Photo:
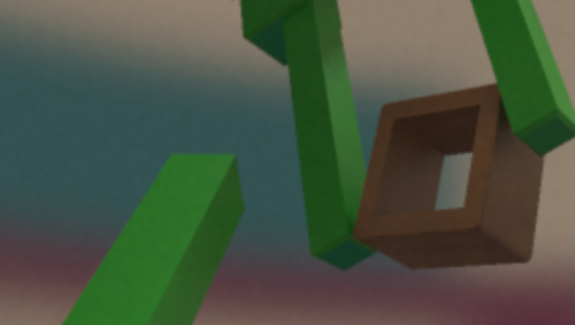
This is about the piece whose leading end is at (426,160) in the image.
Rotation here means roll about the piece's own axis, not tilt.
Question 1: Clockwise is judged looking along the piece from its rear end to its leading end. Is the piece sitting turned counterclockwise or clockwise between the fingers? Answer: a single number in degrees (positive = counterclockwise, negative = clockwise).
25

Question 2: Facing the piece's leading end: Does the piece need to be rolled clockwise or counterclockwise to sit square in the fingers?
counterclockwise

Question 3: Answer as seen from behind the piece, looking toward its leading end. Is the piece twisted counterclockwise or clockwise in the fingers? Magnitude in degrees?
25° counterclockwise

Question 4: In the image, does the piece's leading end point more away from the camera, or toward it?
toward

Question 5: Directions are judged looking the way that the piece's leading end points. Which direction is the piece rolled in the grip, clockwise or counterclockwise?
counterclockwise
